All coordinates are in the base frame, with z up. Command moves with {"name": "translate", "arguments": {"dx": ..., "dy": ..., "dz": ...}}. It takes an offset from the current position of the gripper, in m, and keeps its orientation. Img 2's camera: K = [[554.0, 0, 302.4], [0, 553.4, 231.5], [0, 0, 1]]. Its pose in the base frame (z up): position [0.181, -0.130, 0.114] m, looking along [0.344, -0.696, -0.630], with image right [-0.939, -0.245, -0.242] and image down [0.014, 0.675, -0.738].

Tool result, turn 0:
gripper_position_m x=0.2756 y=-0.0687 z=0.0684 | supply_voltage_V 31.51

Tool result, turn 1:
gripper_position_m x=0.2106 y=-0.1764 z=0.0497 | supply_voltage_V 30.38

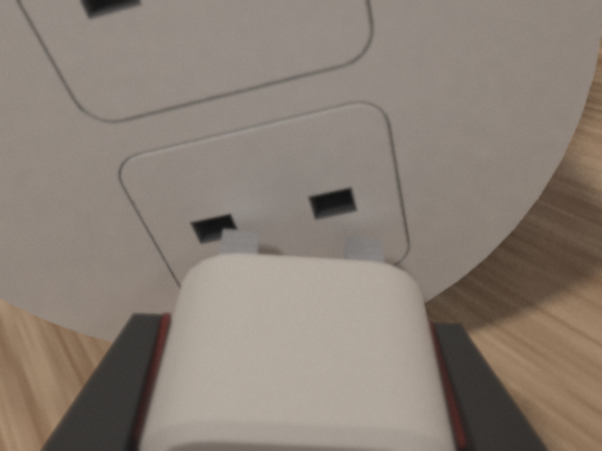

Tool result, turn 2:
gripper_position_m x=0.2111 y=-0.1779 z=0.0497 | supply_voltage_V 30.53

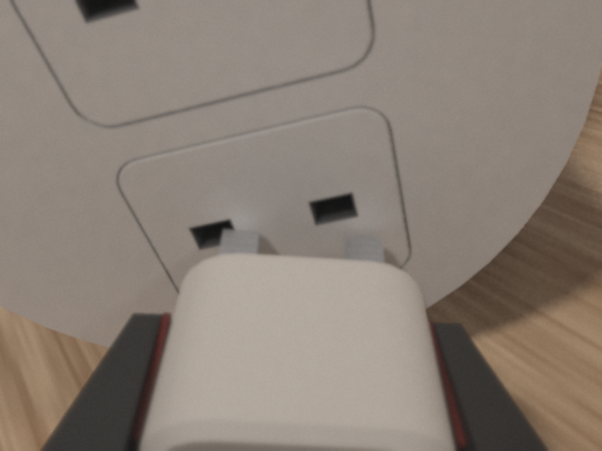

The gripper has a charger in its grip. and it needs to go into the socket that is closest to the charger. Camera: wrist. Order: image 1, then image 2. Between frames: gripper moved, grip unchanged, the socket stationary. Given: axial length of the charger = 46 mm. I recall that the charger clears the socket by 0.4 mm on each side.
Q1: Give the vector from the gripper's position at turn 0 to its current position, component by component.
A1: x=-0.0645 y=-0.1092 z=-0.0187
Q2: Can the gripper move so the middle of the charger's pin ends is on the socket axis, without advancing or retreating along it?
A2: {"name": "translate", "arguments": {"dx": 0.0038, "dy": 0.0011, "dz": 0.0050}}
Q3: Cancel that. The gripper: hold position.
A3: {"name": "translate", "arguments": {"dx": 0.0000, "dy": 0.0000, "dz": 0.0000}}
